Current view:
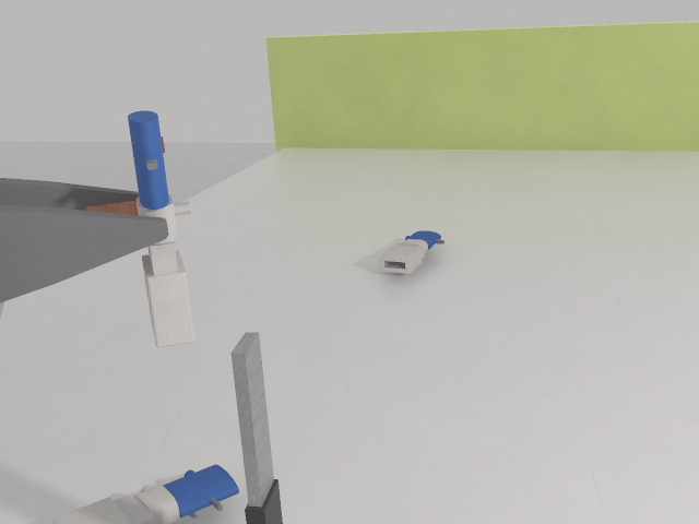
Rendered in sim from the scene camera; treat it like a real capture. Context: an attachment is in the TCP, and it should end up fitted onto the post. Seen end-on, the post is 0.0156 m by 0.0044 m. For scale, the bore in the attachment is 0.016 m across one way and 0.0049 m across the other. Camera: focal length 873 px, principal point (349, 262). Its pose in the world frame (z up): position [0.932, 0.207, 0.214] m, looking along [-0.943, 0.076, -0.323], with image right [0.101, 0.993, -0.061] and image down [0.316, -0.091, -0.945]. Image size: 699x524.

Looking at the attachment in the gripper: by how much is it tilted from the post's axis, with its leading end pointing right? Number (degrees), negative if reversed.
0
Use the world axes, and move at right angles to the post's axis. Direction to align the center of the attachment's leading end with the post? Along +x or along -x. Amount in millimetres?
+x, 13.4 mm
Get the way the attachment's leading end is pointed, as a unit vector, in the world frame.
[0.00, 0.00, -1.00]
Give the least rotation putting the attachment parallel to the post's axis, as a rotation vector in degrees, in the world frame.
[0, 0, 0]
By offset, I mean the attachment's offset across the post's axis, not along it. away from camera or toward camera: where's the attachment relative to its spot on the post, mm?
away from camera, 15.6 mm
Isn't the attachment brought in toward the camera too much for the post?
No
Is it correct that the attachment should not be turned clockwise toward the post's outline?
No
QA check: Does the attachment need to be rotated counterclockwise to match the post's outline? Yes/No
No
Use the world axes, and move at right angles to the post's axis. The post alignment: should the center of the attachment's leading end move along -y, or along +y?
+y
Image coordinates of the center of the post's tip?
(245, 342)
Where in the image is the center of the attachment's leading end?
(172, 331)
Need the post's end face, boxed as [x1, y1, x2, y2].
[230, 332, 258, 353]
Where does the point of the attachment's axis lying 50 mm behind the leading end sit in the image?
(151, 180)
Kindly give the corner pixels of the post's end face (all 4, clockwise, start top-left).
(245, 332), (258, 332), (245, 353), (230, 352)
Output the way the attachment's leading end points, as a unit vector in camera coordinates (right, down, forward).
[0.06, 0.94, 0.32]
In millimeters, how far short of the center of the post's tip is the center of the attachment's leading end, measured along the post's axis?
0.4 mm
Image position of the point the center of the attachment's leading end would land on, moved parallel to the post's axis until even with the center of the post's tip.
(172, 332)
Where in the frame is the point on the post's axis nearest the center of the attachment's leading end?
(245, 341)
